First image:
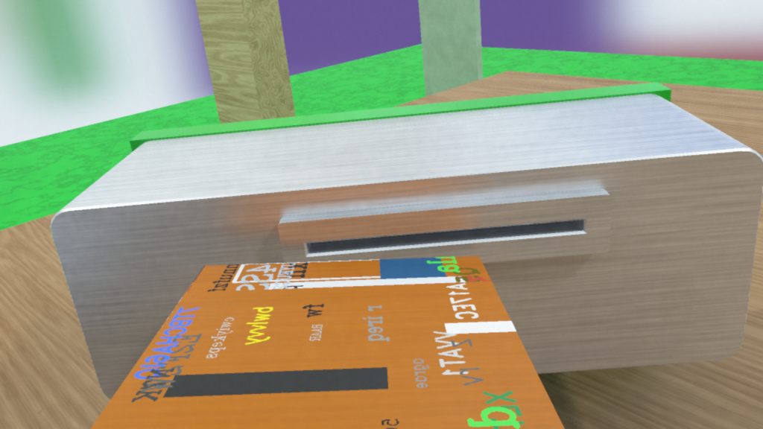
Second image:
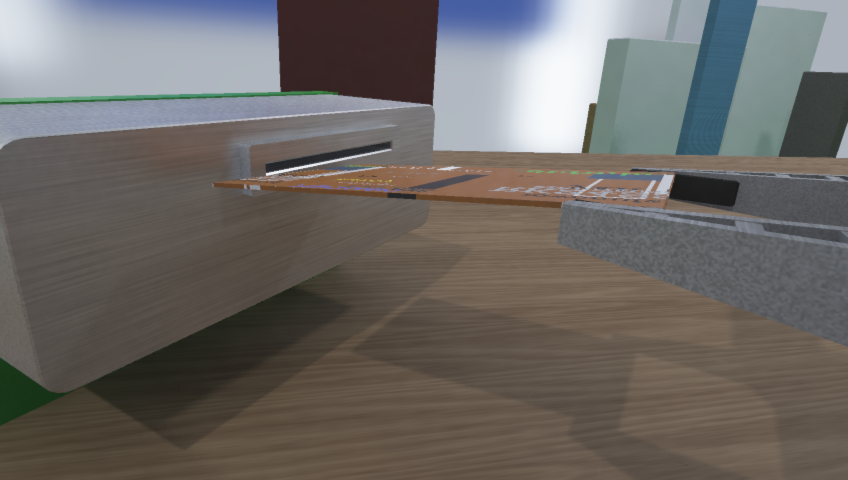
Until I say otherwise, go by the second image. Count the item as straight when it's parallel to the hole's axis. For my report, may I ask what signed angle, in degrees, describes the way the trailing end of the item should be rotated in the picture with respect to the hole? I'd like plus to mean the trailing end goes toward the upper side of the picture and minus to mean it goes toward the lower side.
-7.2°
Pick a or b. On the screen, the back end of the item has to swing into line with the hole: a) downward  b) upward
a
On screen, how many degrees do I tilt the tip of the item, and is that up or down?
7.2°, up
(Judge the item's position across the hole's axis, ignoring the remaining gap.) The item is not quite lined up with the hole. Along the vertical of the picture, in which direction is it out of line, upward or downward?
Downward
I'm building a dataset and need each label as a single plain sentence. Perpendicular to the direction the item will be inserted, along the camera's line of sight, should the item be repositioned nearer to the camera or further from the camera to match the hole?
It should be repositioned further from the camera.
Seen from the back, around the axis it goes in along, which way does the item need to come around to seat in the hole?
Counterclockwise
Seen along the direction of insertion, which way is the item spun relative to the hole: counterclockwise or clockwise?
It's spun clockwise.
